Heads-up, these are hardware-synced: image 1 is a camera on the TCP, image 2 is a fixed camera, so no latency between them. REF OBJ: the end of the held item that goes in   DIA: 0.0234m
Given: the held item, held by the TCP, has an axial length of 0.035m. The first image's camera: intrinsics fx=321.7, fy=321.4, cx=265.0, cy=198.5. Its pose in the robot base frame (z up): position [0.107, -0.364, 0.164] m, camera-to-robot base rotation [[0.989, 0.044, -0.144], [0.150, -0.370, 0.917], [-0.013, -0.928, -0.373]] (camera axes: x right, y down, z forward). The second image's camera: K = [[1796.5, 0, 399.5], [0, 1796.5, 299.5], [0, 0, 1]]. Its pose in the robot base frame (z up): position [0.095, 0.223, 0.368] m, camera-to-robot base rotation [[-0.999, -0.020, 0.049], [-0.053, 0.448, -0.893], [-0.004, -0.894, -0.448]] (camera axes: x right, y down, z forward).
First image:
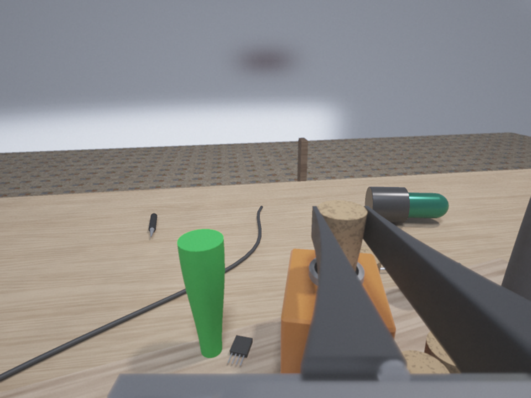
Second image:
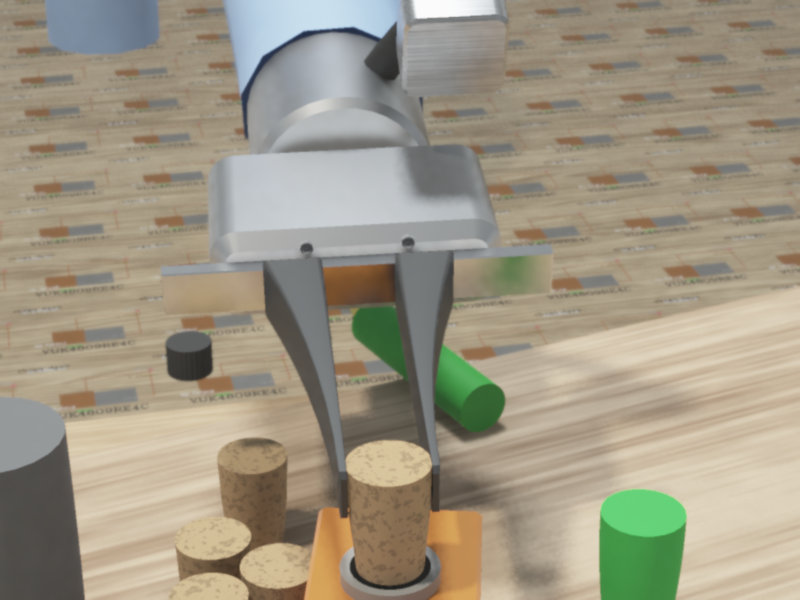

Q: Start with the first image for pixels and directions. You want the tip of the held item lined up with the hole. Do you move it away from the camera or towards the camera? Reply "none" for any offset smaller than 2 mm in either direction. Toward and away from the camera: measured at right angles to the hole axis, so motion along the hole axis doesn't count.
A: none
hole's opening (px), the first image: (336, 268)
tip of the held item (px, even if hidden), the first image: (336, 268)
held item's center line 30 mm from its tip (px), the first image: (340, 218)
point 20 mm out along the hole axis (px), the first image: (339, 236)
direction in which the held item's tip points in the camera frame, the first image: [0.01, 0.93, 0.37]
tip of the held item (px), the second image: (390, 565)
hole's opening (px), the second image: (390, 565)
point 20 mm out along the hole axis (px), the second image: (389, 508)
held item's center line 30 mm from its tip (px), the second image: (388, 478)
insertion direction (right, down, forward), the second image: [0.00, 0.89, 0.45]
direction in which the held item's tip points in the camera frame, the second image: [0.01, 0.89, 0.45]
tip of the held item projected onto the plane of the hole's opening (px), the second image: (390, 565)
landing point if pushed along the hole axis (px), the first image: (336, 268)
